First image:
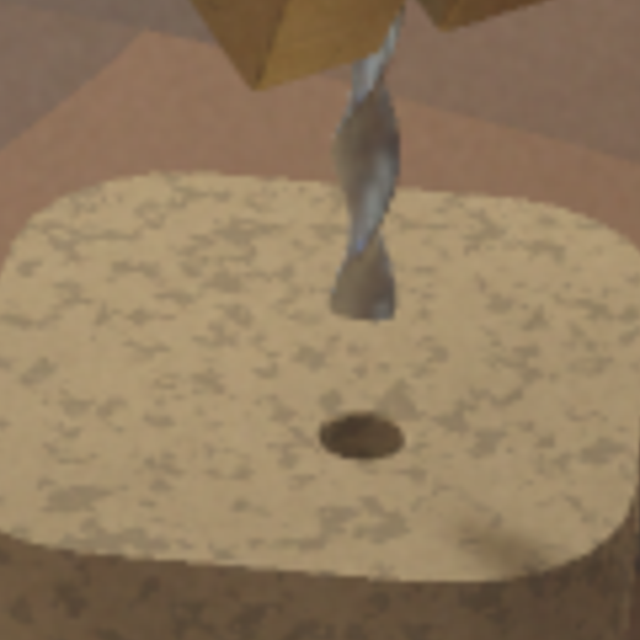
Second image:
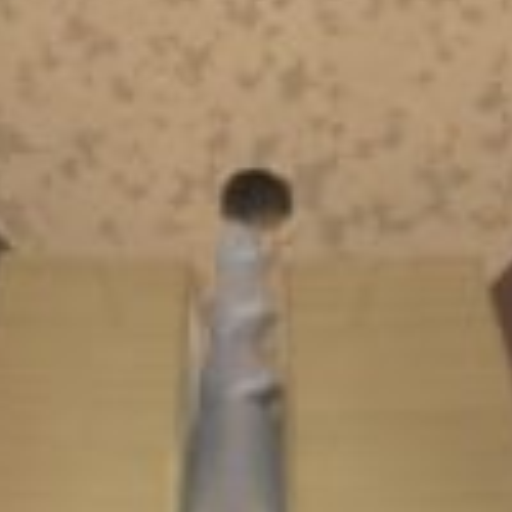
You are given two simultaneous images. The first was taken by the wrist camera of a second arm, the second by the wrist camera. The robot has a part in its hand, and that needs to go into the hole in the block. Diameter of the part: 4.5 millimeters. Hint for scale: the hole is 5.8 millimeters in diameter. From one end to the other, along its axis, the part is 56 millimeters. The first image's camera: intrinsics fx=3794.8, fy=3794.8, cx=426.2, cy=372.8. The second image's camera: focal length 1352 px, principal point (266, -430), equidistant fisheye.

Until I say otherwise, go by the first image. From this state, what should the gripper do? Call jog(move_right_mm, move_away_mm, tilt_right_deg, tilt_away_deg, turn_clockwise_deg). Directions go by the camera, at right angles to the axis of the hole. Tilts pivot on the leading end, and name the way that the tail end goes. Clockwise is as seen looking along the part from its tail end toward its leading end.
jog(0.3, 0.4, 0, 0, 0)
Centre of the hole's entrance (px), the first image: (363, 435)
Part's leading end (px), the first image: (362, 312)
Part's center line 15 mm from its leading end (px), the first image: (367, 112)
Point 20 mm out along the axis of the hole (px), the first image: (369, 176)
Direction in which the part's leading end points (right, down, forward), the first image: [-0.03, 0.85, 0.53]
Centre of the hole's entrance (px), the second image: (256, 204)
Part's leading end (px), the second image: (248, 245)
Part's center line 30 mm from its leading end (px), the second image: (238, 426)
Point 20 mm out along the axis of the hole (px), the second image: (253, 291)
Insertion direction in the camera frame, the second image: [0.00, 0.17, 0.99]
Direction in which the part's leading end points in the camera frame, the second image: [0.00, 0.17, 0.99]
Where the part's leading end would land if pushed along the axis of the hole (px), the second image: (250, 206)
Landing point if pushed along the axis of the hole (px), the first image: (359, 438)
